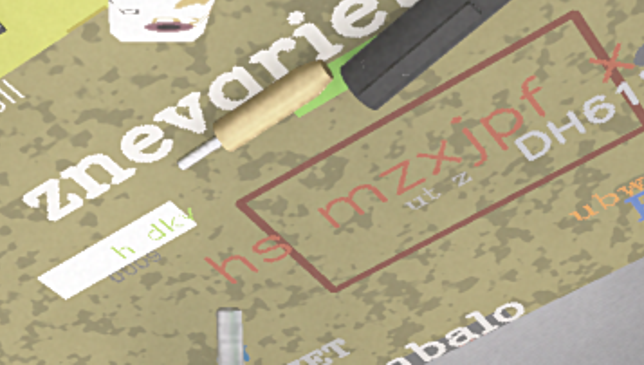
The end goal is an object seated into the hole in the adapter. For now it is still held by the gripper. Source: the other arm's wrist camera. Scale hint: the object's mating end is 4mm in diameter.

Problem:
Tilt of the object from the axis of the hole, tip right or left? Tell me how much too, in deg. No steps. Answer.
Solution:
left, 1°
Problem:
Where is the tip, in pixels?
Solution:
(228, 307)
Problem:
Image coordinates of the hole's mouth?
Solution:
(168, 27)
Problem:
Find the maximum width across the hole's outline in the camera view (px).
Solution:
26 px
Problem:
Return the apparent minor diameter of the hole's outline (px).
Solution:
6 px
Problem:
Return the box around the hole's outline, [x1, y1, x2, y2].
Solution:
[155, 24, 181, 29]
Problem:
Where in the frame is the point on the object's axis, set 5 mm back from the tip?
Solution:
(229, 341)
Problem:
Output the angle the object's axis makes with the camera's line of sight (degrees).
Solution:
90°
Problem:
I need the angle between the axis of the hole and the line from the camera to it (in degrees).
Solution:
78°
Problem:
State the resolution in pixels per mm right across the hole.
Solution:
6.0
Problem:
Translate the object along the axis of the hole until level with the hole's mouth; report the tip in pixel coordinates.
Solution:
(222, 27)
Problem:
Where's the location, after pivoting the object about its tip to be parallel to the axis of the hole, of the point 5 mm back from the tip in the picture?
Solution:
(229, 341)
